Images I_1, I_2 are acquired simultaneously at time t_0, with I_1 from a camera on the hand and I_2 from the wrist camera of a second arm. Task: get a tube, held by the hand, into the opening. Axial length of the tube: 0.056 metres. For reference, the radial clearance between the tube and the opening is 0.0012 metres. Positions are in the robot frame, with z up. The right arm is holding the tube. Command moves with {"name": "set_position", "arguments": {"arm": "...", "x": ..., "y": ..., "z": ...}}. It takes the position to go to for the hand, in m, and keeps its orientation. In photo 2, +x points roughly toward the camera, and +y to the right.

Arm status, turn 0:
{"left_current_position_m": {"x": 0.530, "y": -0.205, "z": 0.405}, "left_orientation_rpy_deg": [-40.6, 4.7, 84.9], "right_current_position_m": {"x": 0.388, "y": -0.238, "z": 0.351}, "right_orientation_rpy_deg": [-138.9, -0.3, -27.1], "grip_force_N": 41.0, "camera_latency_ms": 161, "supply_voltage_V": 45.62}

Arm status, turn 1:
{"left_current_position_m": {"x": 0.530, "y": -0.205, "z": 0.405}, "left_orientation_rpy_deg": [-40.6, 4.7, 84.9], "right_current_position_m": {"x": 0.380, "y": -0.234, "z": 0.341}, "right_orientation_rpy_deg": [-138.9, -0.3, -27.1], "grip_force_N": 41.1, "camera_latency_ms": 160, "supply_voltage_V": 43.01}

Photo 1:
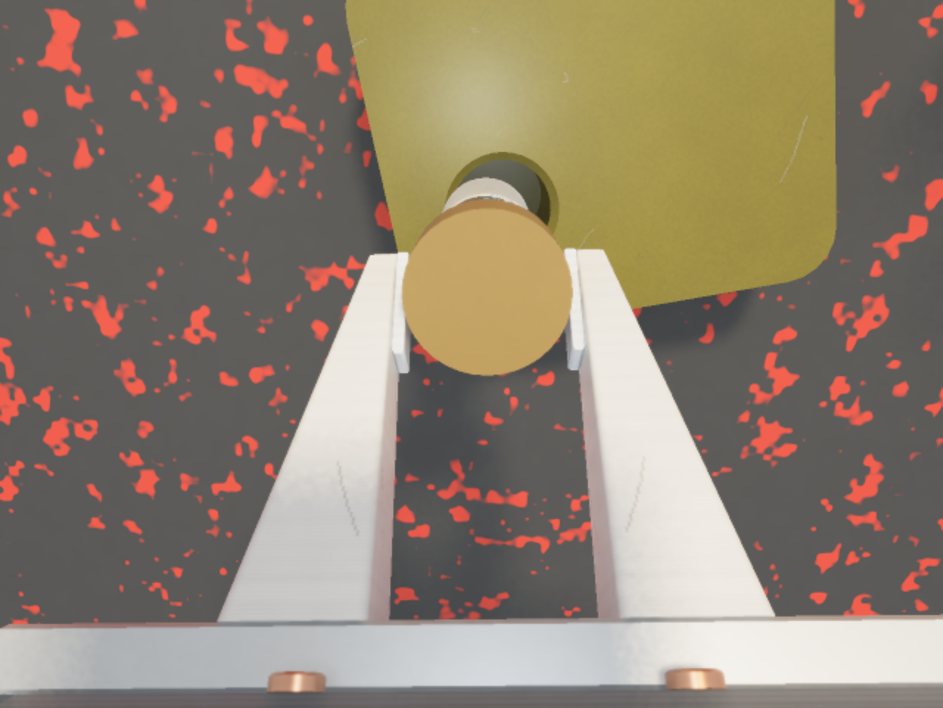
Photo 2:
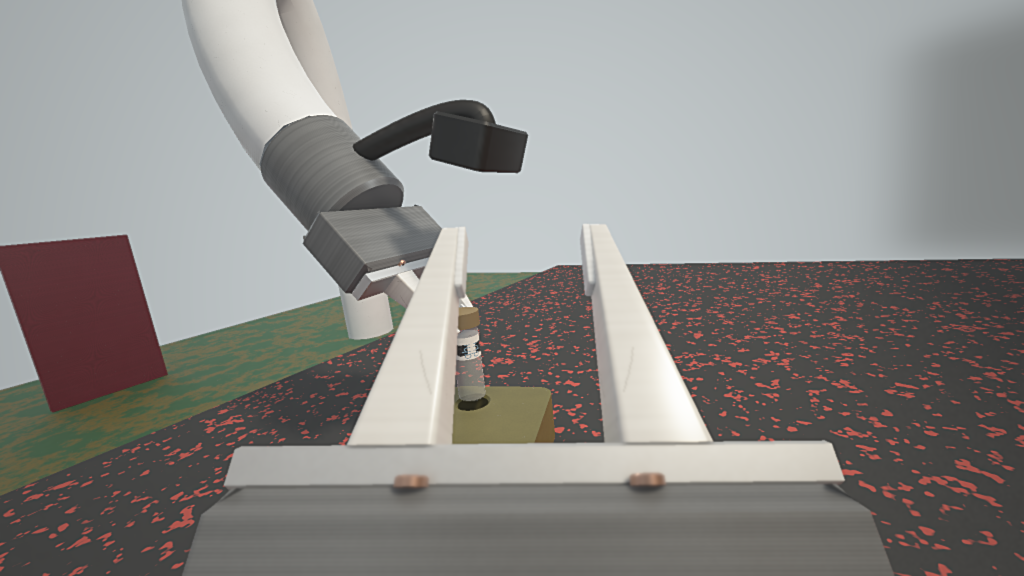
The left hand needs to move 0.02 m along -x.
{"name": "set_position", "arguments": {"arm": "left", "x": 0.510, "y": -0.205, "z": 0.405}}
